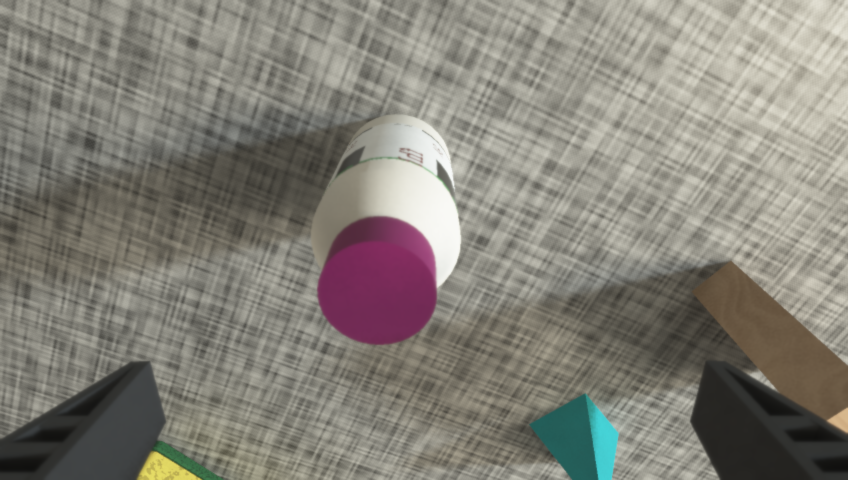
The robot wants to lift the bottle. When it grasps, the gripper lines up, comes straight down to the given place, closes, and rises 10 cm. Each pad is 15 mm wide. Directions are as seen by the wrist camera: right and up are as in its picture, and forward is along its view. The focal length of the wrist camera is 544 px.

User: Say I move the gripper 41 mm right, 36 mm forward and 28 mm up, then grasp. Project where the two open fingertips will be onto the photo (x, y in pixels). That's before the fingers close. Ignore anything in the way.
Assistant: (377, 249) and (784, 248)

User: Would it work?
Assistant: No
